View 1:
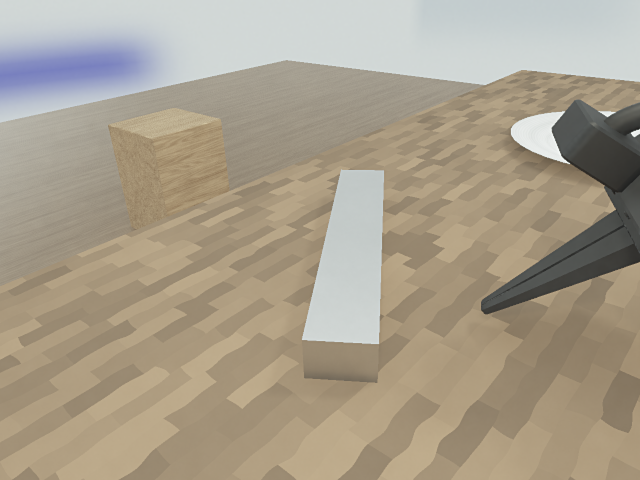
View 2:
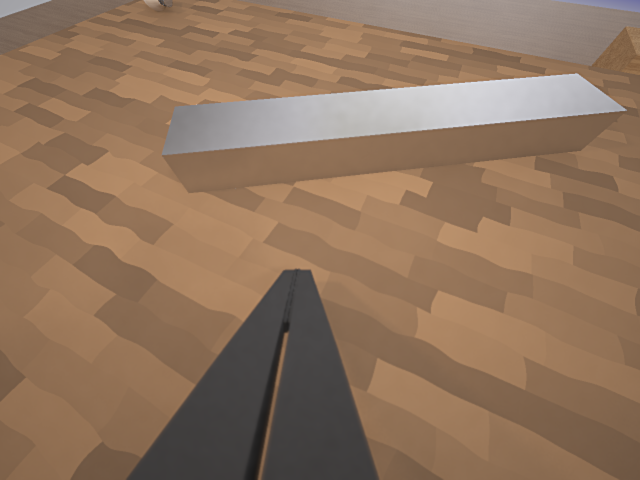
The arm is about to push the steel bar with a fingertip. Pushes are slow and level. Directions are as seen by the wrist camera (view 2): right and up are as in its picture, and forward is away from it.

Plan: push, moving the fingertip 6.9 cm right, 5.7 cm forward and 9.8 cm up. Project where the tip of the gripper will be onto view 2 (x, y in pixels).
[404, 121]

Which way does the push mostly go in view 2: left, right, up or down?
up

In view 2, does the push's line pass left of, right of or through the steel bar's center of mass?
Through it

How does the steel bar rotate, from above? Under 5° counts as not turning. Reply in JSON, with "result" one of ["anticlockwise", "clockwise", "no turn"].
{"result": "no turn"}
